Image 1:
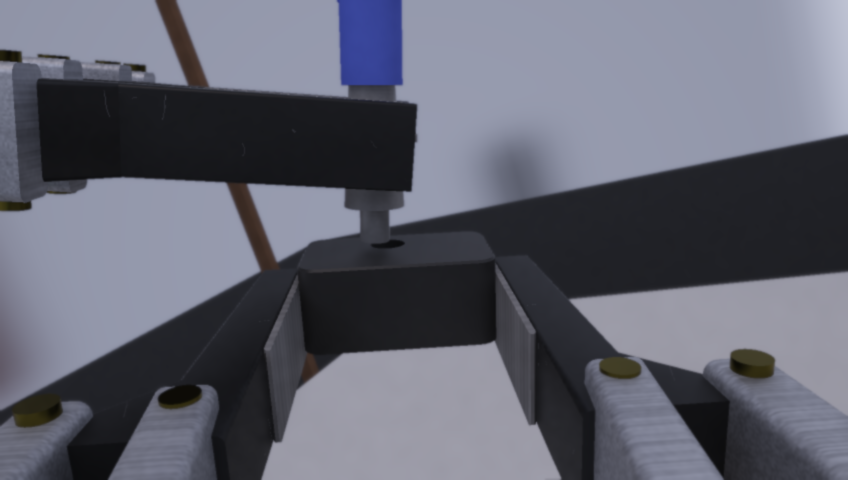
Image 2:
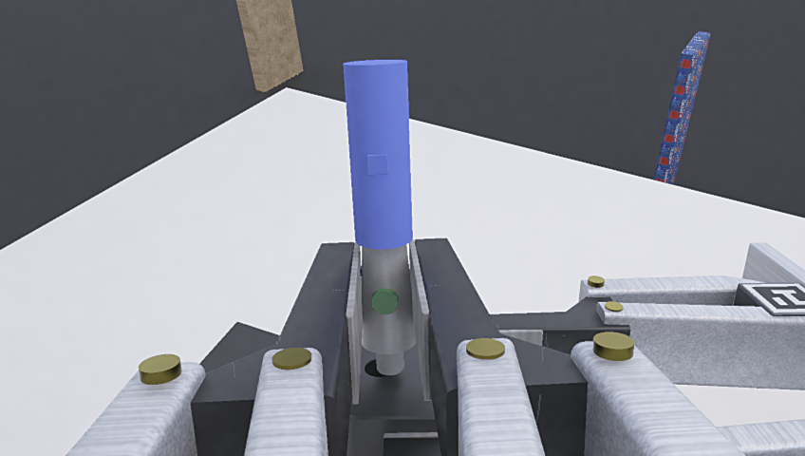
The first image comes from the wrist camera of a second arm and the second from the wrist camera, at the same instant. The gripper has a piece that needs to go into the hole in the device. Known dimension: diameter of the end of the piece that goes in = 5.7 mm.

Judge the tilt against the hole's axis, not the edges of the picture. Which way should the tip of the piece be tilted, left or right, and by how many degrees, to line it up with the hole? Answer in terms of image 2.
Left, 2 degrees

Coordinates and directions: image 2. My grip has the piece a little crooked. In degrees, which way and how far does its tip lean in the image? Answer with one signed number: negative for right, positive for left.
-2°

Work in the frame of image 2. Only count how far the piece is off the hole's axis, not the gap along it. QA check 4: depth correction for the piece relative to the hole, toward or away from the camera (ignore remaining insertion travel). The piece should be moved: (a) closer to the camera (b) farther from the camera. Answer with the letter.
b

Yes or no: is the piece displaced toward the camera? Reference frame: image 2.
Yes

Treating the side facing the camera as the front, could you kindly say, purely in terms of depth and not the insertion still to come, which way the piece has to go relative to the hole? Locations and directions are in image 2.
Toward the back

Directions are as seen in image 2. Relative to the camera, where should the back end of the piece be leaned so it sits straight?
Toward the camera

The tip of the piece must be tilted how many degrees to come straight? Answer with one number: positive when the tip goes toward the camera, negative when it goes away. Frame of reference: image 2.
-2°

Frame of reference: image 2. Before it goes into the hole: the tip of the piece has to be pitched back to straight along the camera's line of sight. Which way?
Away from the lens

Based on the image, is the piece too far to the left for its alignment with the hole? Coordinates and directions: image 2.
No

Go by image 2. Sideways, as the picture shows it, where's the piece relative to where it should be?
Too far right

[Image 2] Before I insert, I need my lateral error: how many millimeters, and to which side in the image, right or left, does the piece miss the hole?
2.3 mm, right
